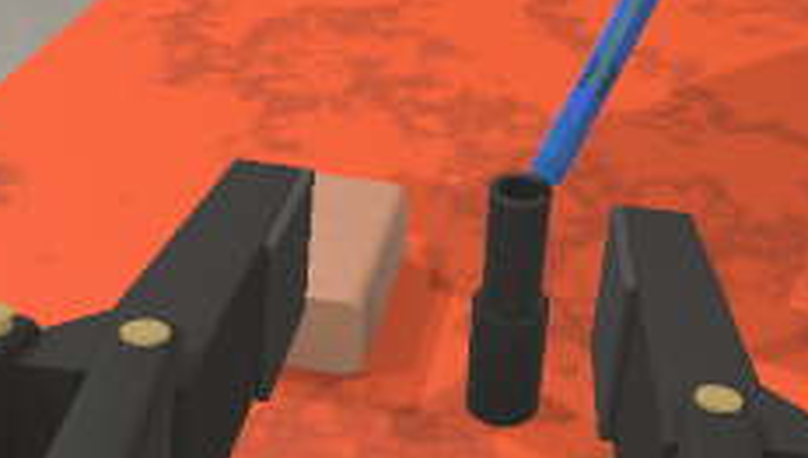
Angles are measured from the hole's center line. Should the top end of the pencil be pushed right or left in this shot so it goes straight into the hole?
Left.
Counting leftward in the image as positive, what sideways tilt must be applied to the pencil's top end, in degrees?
22°
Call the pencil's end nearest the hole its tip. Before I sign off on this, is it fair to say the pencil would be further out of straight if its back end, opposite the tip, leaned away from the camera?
Yes
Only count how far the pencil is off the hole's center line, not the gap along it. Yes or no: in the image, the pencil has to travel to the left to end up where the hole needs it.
Yes
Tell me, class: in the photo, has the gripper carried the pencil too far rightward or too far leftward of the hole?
It has carried it too far rightward.
